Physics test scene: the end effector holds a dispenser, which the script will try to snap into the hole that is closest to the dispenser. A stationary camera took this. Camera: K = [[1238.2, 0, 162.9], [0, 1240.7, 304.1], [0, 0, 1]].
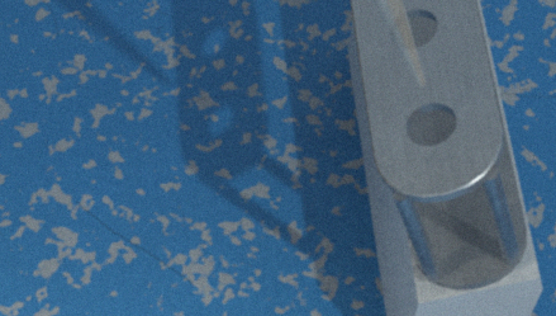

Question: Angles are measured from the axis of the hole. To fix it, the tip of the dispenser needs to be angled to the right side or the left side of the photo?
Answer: It needs to be angled to the left side.

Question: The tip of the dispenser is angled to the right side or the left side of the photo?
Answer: It is angled to the right side.

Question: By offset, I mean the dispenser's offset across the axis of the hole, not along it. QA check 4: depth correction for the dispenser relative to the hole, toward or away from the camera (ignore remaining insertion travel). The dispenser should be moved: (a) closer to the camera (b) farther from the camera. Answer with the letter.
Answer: b

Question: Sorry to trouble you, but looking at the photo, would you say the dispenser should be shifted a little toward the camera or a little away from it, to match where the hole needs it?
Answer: away

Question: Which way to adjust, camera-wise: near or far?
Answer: Far.

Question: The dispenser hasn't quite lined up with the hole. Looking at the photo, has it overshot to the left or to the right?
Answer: It has overshot to the right.

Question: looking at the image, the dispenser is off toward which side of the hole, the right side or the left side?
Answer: the right side

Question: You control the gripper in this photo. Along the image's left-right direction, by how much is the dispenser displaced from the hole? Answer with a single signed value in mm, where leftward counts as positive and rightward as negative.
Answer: -0.9 mm

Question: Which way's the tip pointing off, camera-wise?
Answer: Toward the camera.

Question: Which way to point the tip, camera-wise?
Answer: Away from the camera.

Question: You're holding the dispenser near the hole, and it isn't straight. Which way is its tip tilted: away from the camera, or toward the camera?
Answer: toward
